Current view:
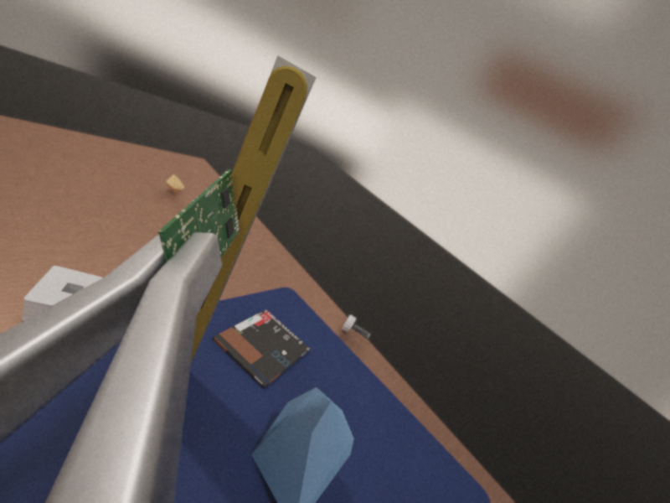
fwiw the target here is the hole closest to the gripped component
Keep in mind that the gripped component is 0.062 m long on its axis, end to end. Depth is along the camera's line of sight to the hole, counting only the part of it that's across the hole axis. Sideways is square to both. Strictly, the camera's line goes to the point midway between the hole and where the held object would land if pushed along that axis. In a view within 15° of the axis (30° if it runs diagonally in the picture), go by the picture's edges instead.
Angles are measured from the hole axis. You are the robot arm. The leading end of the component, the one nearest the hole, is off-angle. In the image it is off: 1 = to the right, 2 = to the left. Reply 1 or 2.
1
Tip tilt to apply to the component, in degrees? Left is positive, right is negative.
+4.5°
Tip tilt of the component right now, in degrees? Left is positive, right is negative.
-4.5°
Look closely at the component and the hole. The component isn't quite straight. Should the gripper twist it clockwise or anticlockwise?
clockwise
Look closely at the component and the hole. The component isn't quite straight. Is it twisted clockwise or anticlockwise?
anticlockwise
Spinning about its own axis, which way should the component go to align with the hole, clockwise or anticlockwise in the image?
It should go clockwise.
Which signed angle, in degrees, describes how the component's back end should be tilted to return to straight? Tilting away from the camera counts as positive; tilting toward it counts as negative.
-4.9°
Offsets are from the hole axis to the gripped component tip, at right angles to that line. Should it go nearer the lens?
No
